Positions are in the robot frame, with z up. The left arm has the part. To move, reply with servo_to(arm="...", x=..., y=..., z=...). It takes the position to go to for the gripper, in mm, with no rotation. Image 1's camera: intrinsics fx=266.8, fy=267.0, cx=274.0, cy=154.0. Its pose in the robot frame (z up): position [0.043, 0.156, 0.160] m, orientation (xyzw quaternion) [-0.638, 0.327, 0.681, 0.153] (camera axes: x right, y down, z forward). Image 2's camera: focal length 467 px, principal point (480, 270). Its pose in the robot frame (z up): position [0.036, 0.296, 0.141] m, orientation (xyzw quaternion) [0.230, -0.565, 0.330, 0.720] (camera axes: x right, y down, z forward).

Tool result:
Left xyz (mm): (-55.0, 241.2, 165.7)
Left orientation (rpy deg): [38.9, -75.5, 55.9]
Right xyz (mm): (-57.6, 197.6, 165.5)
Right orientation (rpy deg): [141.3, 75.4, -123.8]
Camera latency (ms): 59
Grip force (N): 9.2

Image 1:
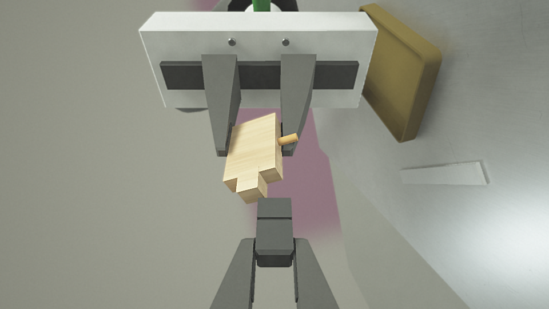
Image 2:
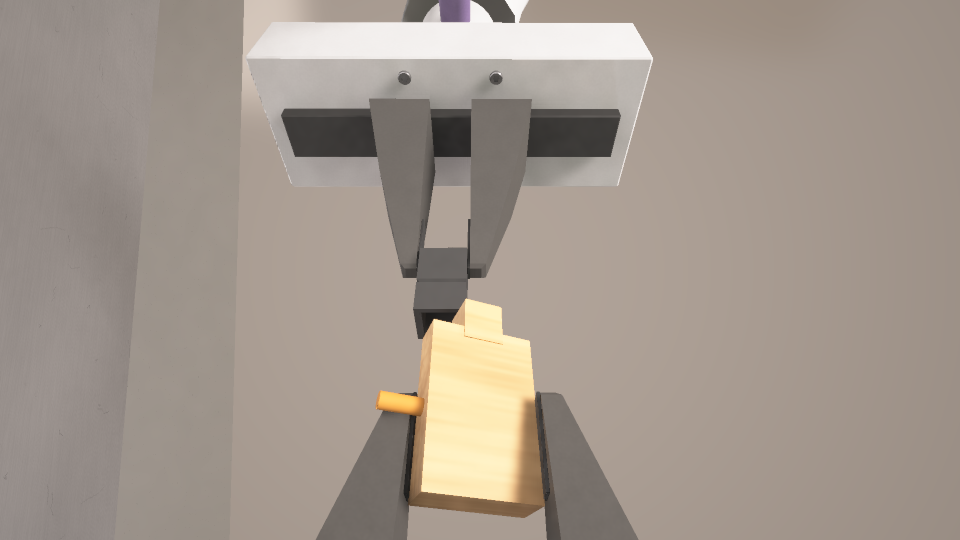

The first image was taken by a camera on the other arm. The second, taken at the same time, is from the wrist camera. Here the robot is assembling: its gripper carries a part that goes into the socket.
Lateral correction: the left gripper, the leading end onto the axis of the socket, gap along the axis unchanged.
servo_to(arm="left", x=-62.8, y=238.7, z=157.4)
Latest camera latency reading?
59 ms
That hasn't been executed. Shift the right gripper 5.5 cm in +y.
servo_to(arm="right", x=-57.6, y=252.6, z=165.5)
